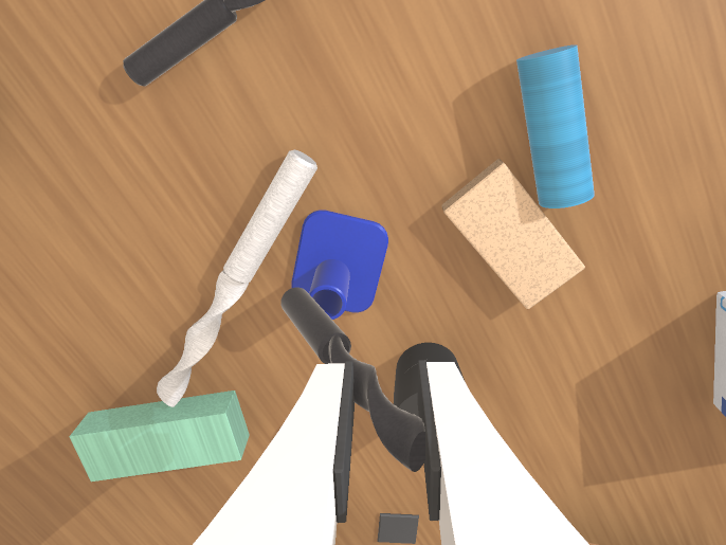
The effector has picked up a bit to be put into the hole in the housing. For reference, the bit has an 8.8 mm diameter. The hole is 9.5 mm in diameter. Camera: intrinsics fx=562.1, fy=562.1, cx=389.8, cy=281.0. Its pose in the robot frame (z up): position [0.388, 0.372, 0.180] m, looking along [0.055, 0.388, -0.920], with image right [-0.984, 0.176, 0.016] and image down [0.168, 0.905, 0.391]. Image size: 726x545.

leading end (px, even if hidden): (294, 300)
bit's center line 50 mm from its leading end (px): (359, 379)
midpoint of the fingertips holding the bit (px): (385, 382)
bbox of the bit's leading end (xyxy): [283, 289, 305, 311]
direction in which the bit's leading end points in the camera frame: [-0.44, -0.33, 0.84]
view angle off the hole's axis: 26 degrees
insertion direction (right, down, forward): [-0.02, -0.39, 0.92]
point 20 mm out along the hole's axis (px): (320, 335)
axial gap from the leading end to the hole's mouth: 1.6 mm
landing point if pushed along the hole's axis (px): (295, 297)
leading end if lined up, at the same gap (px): (326, 305)

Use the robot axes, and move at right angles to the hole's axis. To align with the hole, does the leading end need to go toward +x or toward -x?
-x

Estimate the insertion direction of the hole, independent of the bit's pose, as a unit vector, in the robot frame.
[0.00, 0.00, -1.00]

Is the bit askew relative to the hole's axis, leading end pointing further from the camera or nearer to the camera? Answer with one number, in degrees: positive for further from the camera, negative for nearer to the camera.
+9

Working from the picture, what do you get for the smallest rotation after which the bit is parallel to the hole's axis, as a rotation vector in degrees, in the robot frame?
[3, 25, 0]

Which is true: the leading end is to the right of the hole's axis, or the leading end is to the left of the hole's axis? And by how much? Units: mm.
left, 9.6 mm

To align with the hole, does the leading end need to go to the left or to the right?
right

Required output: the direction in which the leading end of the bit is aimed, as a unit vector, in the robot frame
[0.42, -0.05, -0.91]

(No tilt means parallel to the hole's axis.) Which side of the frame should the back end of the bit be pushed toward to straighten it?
Left
